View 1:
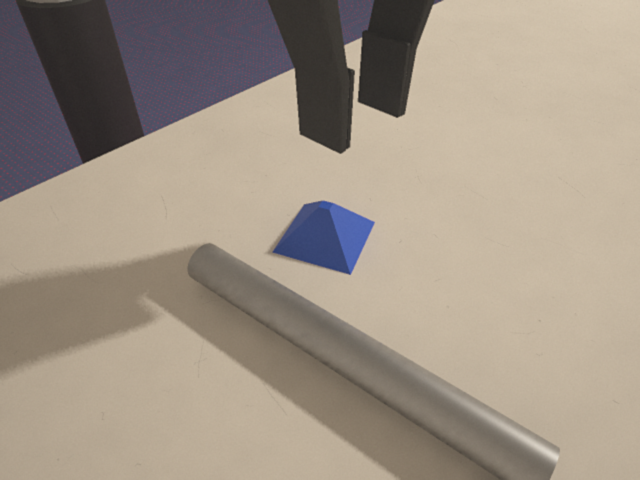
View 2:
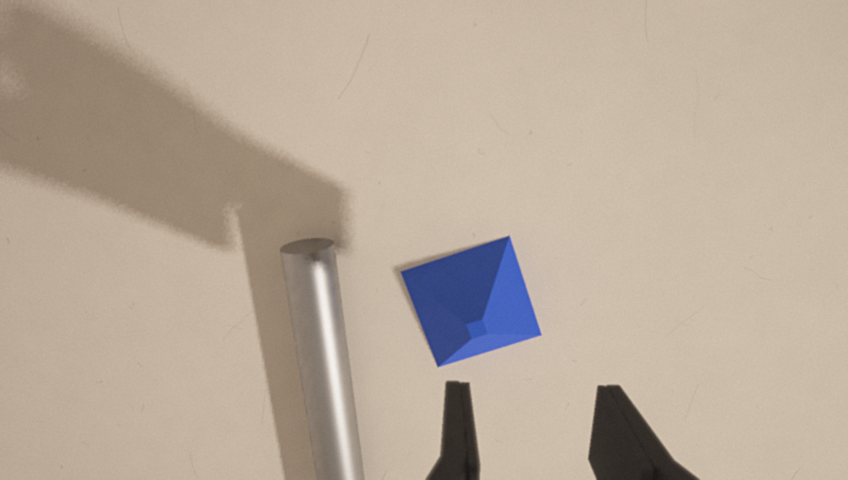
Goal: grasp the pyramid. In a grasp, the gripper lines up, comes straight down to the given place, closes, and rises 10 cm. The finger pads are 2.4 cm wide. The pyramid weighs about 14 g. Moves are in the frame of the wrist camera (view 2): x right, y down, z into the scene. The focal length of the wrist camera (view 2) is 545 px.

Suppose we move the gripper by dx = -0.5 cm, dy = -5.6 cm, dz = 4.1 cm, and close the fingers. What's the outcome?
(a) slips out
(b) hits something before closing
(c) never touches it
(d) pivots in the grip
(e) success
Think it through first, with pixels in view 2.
Open fingertips: (442, 221) and (540, 224)
Their height above the table: 1.0 cm
Way in: clear.
Between the pads: nothing. They close 0.6 cm short of it.
Answer: c
